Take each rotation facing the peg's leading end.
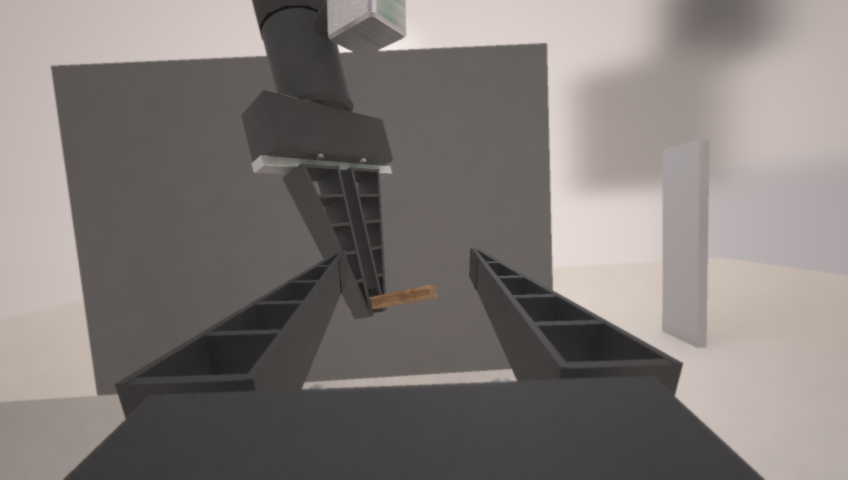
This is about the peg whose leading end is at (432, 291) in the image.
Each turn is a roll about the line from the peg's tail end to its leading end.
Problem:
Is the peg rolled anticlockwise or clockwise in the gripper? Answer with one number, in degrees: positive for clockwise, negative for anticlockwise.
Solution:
-30
